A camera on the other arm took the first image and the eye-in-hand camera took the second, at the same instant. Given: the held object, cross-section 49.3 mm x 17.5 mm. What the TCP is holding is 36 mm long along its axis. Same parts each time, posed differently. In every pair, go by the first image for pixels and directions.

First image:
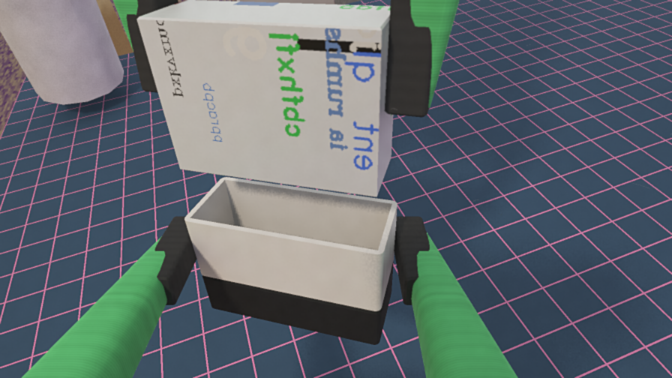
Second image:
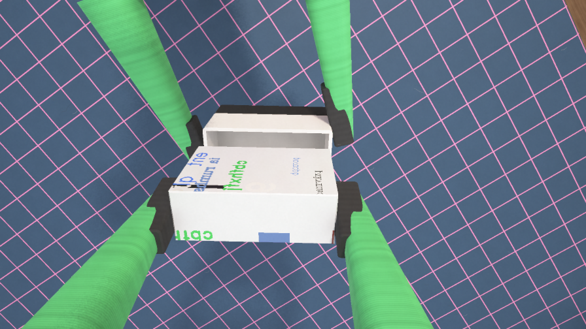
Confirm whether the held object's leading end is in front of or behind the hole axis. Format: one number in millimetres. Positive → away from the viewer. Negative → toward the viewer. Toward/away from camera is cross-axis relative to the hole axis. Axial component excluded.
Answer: 0

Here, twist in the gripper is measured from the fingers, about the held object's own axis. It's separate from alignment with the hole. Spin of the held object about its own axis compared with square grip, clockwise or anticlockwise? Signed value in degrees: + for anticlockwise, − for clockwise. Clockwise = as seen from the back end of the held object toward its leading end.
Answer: 0

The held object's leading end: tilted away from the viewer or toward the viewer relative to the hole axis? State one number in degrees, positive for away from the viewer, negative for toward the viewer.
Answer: 0

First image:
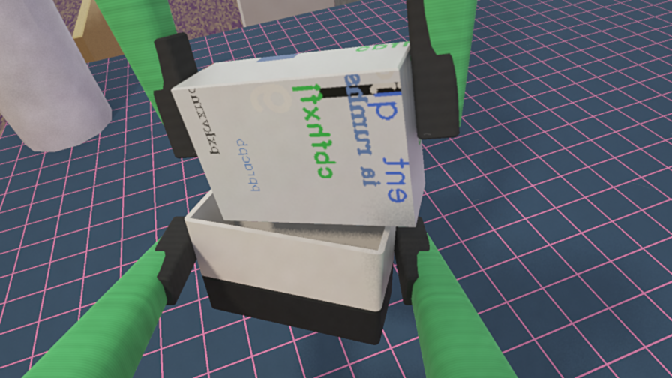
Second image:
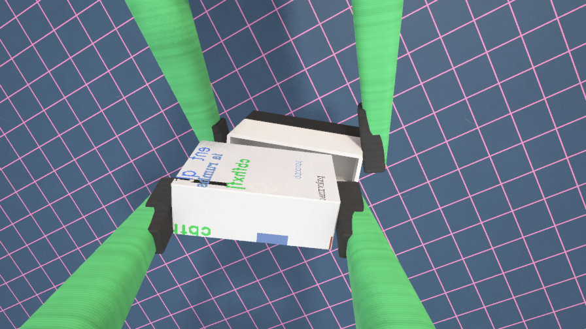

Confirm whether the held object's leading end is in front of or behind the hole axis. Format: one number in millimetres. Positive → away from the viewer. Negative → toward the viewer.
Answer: -5

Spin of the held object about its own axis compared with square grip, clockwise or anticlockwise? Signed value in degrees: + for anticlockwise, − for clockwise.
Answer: -6

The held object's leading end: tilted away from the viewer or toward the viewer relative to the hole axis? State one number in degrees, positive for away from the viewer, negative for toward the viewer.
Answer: -4
